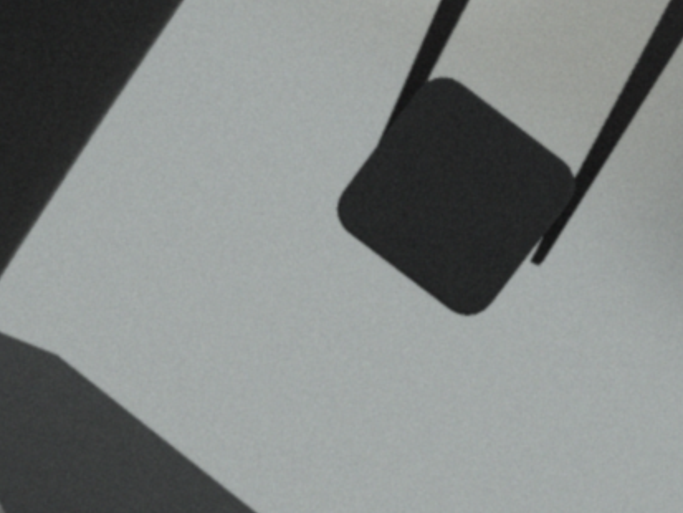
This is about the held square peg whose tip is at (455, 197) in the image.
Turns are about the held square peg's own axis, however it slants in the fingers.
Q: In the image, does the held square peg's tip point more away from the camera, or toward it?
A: toward

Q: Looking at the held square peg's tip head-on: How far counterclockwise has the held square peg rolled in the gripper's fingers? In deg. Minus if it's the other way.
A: -9
